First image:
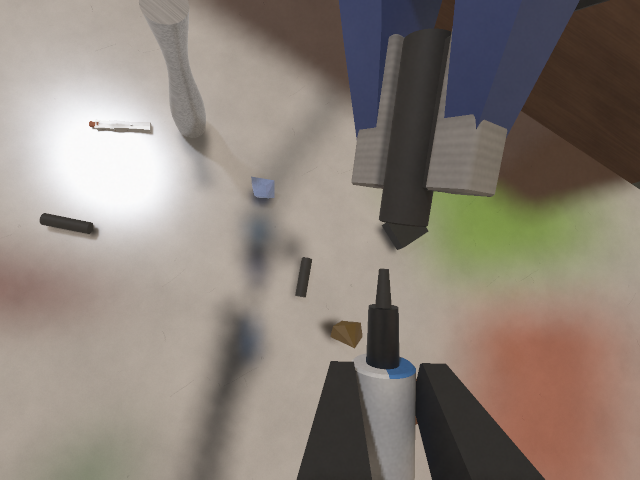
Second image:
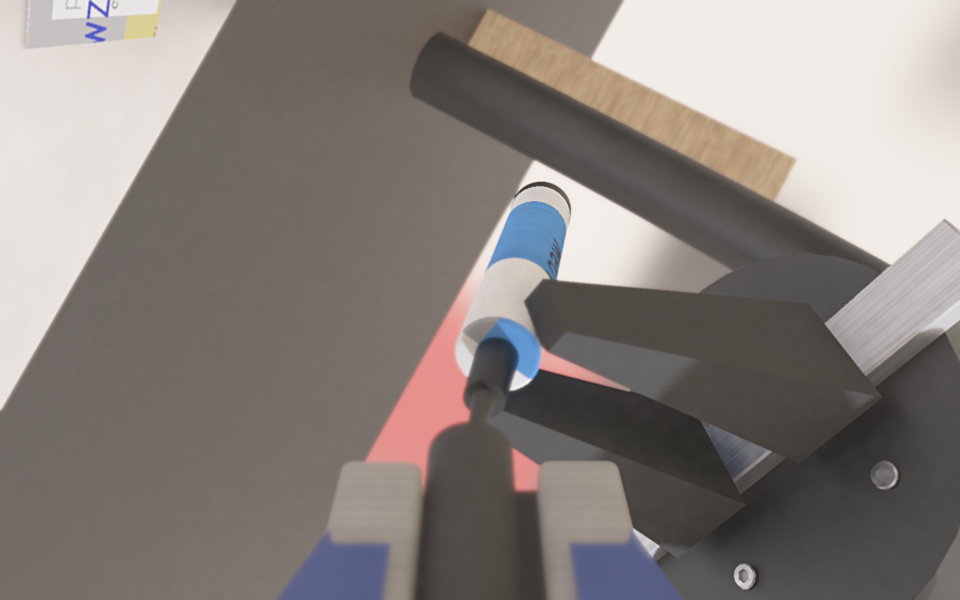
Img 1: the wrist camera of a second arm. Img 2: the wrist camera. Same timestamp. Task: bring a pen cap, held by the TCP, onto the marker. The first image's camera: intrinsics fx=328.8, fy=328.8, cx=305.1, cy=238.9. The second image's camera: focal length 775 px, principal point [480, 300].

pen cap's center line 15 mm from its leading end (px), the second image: [468, 546]
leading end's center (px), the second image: [470, 454]
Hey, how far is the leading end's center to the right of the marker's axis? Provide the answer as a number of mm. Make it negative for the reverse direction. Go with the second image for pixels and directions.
0
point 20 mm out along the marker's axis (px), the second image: [441, 538]
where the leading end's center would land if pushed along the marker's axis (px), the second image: [484, 408]
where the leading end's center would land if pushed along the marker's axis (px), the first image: [402, 268]
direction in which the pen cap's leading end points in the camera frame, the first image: [-0.10, 0.98, 0.15]
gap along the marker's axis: 10 mm
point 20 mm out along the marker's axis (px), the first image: [385, 176]
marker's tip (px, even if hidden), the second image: [473, 432]
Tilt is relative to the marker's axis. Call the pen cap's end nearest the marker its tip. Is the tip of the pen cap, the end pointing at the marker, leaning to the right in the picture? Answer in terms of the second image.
No
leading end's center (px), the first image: [402, 223]
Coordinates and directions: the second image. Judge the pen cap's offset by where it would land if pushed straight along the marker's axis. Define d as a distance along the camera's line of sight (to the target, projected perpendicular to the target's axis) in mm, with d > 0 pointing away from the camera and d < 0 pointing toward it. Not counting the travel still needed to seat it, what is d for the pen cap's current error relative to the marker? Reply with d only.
-4
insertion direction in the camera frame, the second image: [0.17, -0.45, 0.88]
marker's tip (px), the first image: [383, 269]
